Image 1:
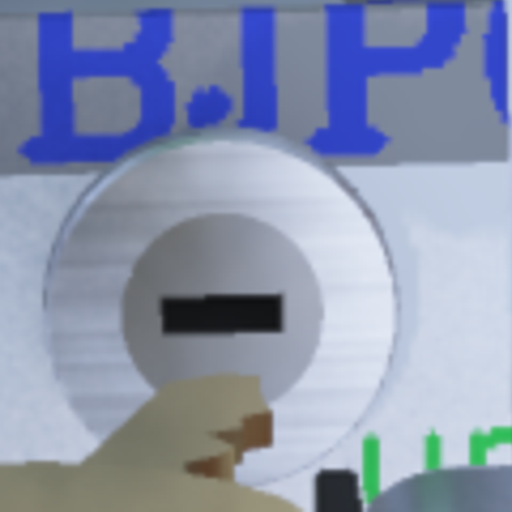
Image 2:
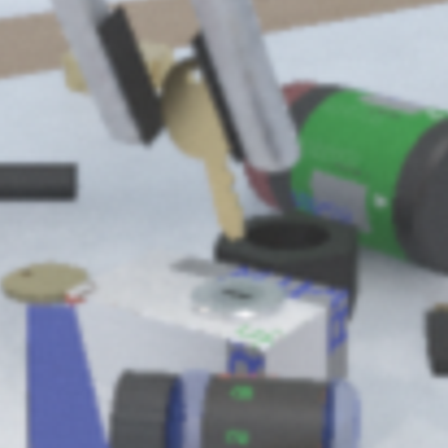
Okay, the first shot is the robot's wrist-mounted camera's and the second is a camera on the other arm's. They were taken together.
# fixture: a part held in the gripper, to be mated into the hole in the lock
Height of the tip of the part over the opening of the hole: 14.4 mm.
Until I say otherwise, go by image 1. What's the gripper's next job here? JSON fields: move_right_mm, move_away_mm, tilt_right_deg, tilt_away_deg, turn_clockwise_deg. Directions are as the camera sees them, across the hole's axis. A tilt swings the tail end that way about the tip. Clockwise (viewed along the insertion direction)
{"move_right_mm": -0.1, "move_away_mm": 0.6, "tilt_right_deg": 19, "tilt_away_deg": 10, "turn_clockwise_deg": 0}
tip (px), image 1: (241, 391)
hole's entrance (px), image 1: (222, 314)
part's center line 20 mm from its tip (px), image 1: (140, 497)
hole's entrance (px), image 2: (237, 294)
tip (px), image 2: (237, 237)
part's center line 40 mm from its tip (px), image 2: (197, 75)
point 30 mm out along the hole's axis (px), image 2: (234, 176)
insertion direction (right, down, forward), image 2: [0.03, 0.97, 0.26]
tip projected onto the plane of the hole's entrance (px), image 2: (238, 293)
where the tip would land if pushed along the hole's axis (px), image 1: (222, 305)
